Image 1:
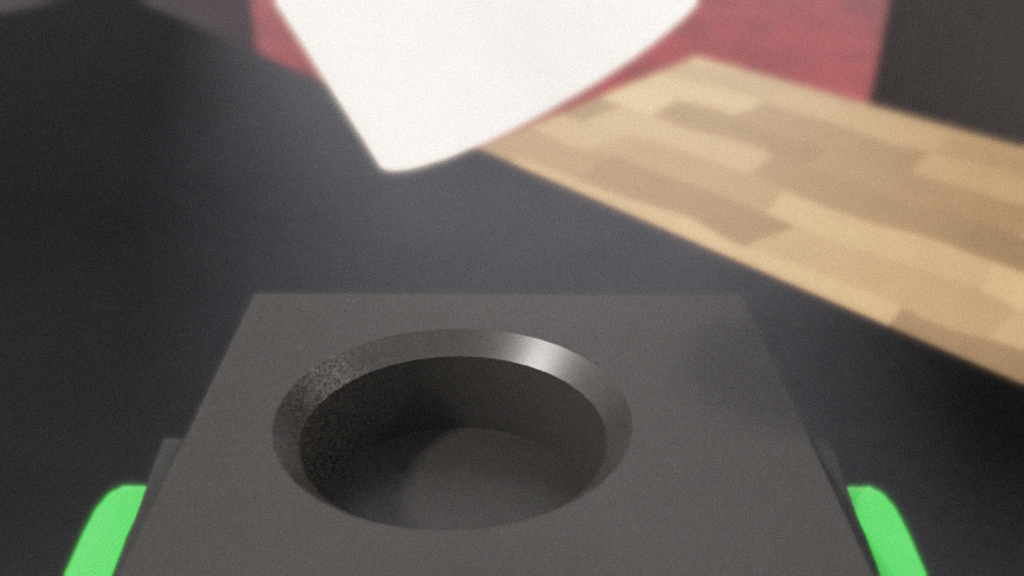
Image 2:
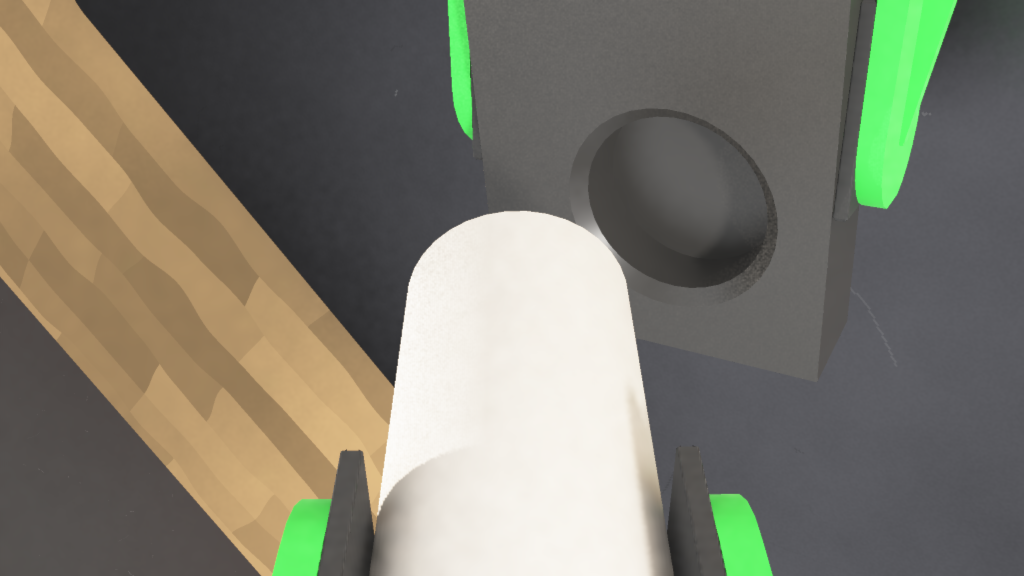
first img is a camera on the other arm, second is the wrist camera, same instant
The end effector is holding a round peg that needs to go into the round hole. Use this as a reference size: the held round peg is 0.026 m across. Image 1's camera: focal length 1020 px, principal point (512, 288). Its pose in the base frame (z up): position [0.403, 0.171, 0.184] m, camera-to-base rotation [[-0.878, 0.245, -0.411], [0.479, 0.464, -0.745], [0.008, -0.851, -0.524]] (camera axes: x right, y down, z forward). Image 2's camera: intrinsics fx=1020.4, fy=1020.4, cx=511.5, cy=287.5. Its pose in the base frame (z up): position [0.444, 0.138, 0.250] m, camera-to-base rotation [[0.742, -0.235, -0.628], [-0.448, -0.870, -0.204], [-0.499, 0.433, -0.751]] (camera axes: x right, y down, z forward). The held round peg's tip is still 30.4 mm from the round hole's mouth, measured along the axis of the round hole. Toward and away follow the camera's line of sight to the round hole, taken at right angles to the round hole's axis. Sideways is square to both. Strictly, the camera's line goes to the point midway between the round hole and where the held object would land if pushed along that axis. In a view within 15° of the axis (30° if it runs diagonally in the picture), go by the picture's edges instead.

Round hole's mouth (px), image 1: (453, 413)
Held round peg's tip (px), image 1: (536, 67)
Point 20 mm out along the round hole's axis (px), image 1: (449, 194)
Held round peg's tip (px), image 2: (517, 305)
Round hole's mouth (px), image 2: (668, 212)
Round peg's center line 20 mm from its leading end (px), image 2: (519, 422)
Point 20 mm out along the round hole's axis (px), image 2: (605, 287)
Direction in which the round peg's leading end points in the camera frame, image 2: [0.00, -0.58, 0.81]
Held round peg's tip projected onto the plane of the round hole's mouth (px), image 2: (625, 190)
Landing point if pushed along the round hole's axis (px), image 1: (529, 428)

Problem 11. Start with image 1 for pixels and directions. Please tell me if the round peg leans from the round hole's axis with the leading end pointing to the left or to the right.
Right

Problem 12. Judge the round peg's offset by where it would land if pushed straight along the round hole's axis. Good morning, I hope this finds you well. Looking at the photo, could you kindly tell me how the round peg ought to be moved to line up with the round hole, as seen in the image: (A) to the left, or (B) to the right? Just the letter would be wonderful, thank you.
A

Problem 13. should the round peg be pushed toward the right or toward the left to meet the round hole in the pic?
toward the left

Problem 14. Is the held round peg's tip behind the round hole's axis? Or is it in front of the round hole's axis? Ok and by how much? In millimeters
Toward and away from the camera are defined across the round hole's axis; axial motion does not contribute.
2 mm in front

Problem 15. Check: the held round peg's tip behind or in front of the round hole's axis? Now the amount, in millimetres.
2 mm in front

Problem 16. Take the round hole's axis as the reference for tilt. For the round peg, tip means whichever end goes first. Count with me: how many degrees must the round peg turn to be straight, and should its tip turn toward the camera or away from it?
3 degrees, away from the camera.

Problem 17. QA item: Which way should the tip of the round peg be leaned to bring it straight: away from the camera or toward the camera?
The tip should be leaned 3° away from the camera.

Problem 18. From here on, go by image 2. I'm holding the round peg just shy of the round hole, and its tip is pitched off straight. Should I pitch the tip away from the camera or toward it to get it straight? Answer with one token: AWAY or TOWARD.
TOWARD

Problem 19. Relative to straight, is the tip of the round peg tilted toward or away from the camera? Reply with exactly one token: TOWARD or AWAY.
AWAY
